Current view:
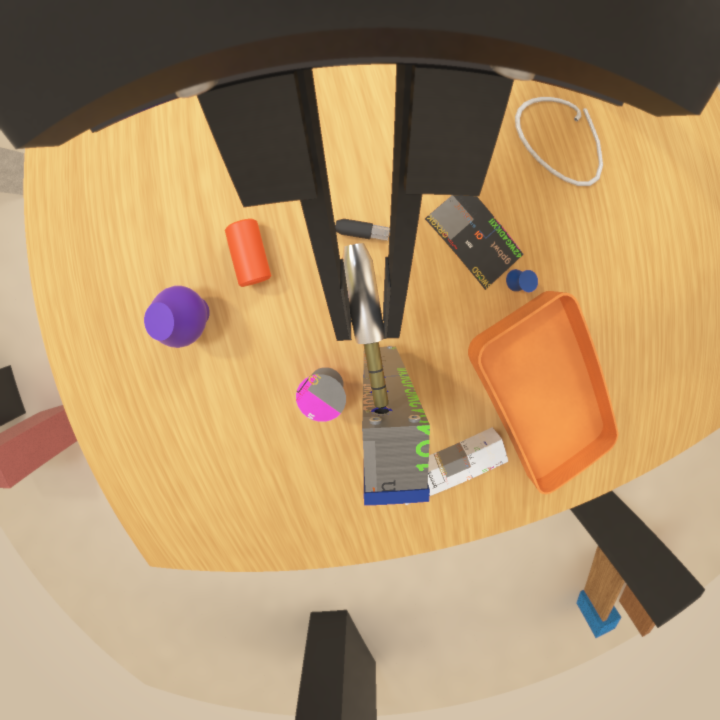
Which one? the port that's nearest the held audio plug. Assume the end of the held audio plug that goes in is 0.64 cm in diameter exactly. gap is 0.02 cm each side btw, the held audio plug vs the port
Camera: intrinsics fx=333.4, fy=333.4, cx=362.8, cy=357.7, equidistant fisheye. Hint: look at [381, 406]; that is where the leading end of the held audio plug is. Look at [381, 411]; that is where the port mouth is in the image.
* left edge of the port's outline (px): [374, 411]
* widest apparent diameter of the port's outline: 15 px
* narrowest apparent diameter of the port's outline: 6 px
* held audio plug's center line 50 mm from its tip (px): [362, 291]
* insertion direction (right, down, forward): [0.05, 0.97, 0.23]
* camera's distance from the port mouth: 14.8 cm
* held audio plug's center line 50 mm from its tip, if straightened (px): [377, 288]
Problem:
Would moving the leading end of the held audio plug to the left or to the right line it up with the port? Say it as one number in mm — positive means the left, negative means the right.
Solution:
+0.1
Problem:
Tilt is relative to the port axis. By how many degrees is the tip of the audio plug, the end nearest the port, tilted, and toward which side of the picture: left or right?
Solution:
7.0° to the right
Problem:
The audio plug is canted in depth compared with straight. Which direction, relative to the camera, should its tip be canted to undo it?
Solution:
Toward the camera
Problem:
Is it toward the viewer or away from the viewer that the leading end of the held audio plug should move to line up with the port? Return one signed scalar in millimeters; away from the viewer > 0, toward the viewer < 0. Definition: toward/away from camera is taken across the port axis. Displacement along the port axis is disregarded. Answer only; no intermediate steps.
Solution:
+1.3
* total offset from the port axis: 1.4 mm
